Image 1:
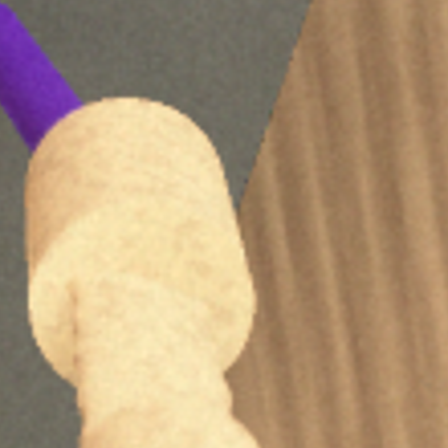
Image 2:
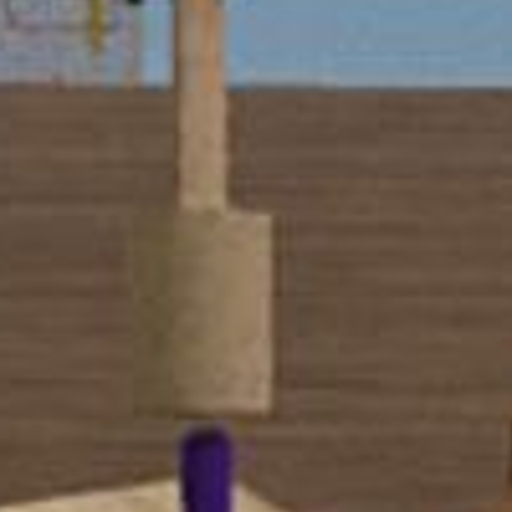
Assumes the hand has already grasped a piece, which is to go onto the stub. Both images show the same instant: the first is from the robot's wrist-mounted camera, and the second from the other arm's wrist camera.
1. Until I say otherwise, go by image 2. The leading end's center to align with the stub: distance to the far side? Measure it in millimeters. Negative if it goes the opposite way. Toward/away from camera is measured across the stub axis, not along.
1.7
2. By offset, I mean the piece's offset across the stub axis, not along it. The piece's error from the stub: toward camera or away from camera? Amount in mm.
Toward camera, 1.7 mm.
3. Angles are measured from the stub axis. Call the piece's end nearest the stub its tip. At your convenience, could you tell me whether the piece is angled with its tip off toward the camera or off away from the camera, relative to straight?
Toward
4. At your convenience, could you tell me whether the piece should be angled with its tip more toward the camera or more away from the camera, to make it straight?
Away
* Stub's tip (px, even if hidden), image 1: [90, 175]
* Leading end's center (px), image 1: [124, 190]
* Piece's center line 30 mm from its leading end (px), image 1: [152, 379]
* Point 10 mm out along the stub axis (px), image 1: [124, 223]
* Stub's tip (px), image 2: [206, 432]
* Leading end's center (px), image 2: [200, 409]
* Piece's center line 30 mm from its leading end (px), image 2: [199, 104]
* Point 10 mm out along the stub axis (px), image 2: [205, 336]
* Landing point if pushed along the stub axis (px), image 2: [201, 438]
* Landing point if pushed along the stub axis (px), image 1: [114, 176]
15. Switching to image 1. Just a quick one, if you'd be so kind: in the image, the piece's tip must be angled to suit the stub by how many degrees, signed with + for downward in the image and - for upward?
+2°
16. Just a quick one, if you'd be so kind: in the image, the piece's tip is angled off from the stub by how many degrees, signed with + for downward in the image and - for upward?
-2°
